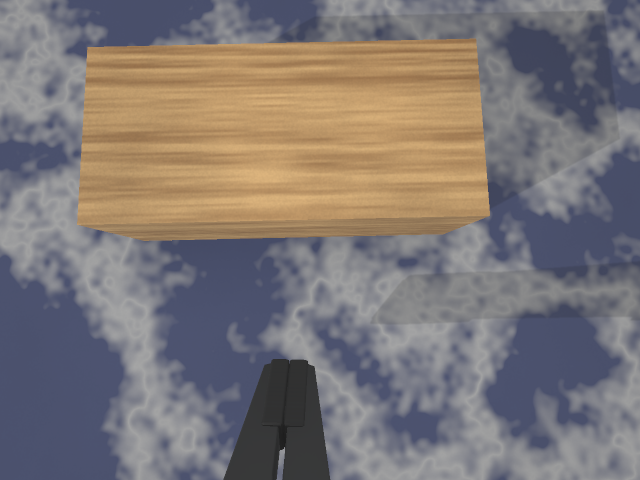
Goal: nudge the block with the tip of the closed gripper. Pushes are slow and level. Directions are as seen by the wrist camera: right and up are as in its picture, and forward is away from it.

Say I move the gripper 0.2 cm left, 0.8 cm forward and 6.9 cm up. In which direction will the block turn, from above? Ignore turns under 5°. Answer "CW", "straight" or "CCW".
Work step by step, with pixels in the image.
The push goes from (290, 372) to (288, 181).
In the image, it goes mostly up.
The center of mass is at (288, 152).
The push's line passes through the center of mass.
Pushing up, through the center of mass, slides it with almost no turn.
Answer: straight
